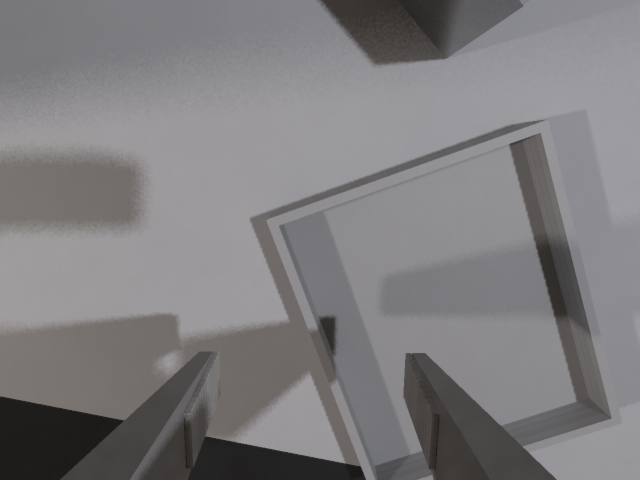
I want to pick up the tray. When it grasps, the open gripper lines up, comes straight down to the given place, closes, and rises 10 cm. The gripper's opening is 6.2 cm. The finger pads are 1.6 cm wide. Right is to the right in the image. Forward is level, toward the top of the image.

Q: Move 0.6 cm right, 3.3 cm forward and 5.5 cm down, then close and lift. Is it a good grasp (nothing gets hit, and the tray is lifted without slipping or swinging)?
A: Yes.
